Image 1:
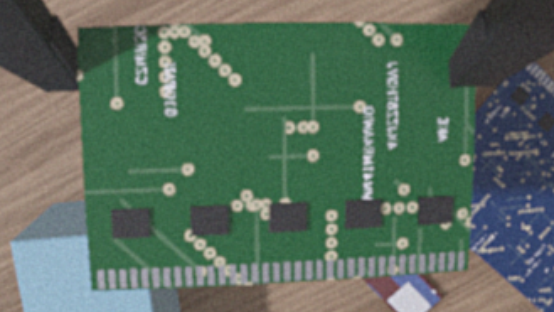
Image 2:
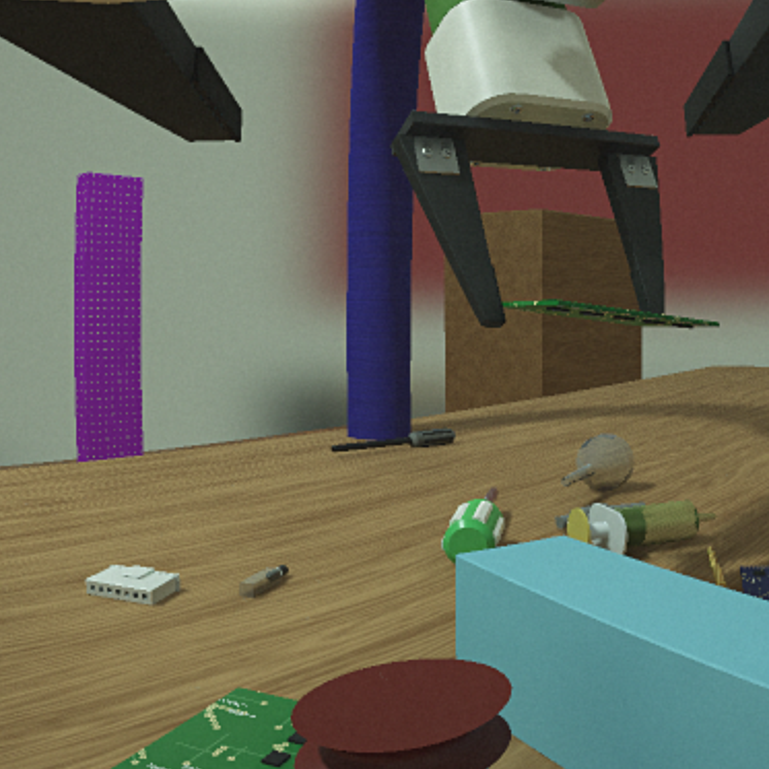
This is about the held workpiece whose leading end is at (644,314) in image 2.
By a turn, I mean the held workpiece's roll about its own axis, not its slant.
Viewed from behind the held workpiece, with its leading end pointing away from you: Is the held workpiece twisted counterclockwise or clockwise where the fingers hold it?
counterclockwise

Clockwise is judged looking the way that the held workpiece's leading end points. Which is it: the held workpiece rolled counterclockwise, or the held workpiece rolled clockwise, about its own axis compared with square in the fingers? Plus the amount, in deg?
counterclockwise, 7°
